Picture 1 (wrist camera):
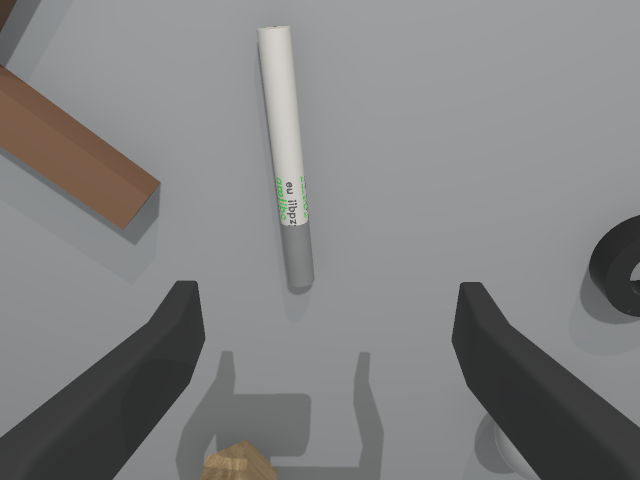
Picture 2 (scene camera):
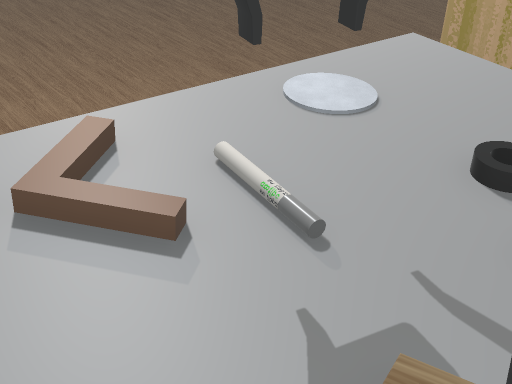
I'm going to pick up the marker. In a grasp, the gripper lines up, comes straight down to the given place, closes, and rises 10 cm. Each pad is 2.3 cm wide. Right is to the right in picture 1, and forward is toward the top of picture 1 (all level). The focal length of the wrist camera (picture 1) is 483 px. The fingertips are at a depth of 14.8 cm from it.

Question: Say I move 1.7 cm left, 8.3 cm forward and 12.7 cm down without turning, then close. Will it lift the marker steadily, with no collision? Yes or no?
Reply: No

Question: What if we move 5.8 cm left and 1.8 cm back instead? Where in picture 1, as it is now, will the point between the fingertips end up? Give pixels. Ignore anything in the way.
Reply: [151, 355]

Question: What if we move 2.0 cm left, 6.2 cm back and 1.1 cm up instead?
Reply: [269, 476]

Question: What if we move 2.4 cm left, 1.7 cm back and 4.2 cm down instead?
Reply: [269, 283]

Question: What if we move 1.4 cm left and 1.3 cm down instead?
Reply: [286, 288]

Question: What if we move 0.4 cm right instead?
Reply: [340, 312]

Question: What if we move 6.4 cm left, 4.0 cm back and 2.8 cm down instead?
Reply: [168, 349]

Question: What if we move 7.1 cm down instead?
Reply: [328, 215]

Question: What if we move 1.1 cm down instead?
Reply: [328, 293]
